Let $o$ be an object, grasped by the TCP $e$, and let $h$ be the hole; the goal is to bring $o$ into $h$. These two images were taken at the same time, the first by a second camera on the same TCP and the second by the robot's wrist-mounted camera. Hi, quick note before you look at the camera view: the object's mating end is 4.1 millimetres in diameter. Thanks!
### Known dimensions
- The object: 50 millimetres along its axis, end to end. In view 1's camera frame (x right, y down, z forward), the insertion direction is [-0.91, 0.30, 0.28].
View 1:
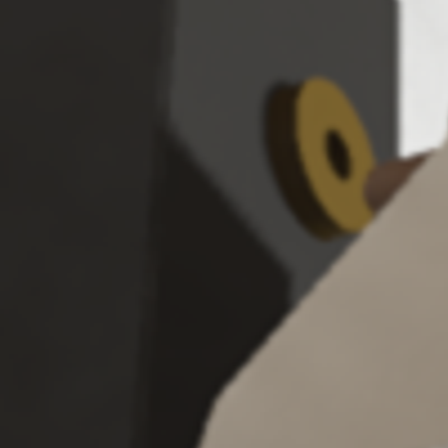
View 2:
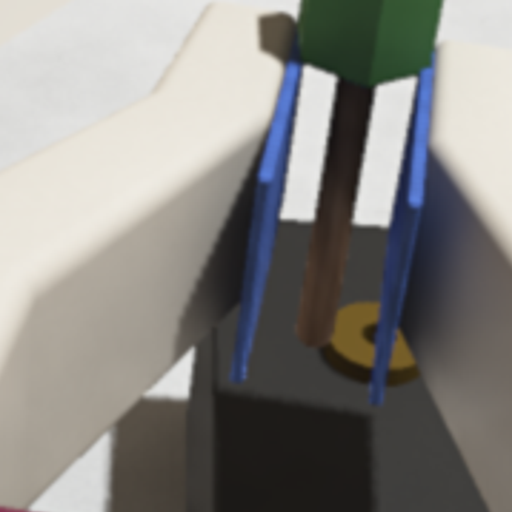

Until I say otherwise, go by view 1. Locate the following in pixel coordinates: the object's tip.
x=367, y=197
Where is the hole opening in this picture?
x=338, y=154
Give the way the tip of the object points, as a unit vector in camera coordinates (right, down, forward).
[-0.91, 0.28, 0.30]
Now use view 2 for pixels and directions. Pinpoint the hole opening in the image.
x=379, y=334
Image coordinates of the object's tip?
x=312, y=343
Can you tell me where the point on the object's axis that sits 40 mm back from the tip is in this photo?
x=366, y=24
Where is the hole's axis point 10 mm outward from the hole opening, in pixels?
x=392, y=266
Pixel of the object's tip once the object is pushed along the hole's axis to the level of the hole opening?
x=303, y=401
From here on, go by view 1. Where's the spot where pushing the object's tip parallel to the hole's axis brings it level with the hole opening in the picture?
x=266, y=229
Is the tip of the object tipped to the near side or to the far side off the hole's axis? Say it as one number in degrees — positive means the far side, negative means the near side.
1.5
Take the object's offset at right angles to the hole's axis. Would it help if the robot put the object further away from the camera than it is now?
Yes
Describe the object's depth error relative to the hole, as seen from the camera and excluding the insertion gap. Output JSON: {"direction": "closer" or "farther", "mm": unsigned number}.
{"direction": "closer", "mm": 15}
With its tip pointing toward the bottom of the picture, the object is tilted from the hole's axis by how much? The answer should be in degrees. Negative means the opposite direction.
-1.3
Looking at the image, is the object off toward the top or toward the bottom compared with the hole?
It's off toward the bottom of the image.
